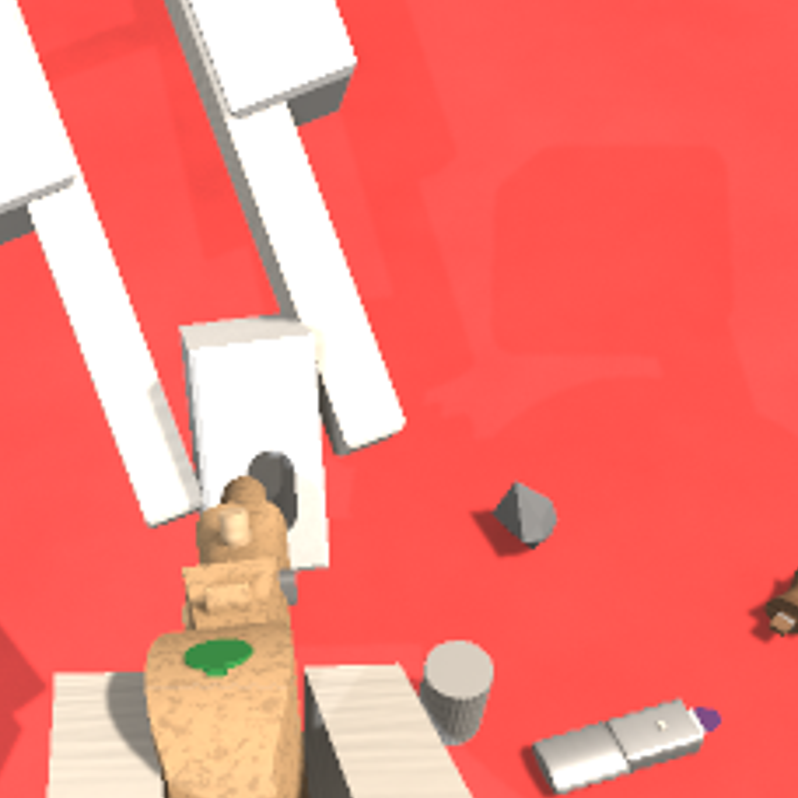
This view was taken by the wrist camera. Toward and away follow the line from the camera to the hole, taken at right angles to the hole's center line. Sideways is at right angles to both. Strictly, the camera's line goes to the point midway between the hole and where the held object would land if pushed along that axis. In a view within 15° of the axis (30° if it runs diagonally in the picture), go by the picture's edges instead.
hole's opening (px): x=272, y=493
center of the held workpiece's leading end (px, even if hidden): x=246, y=517
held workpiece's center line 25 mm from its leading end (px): x=243, y=579
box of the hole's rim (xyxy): [246, 450, 297, 536]
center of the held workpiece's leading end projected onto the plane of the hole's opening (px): x=239, y=499
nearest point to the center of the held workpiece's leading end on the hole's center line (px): x=280, y=511
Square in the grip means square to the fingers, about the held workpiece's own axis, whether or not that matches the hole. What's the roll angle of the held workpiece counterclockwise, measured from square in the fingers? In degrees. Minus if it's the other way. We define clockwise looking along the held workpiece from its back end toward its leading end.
7
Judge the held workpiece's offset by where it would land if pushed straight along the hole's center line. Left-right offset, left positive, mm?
4.5 mm
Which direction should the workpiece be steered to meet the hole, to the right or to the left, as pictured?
It should be steered to the right.
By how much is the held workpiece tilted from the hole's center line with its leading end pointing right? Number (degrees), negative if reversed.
7
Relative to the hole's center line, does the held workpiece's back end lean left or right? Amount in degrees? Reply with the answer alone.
left, 7°
